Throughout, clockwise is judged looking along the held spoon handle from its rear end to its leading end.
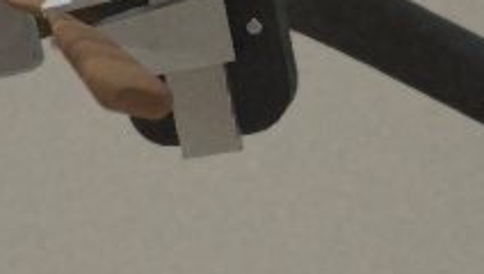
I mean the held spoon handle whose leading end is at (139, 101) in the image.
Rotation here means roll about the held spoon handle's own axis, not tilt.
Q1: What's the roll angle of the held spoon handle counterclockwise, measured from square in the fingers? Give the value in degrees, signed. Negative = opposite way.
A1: +26
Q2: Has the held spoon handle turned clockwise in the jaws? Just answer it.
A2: no
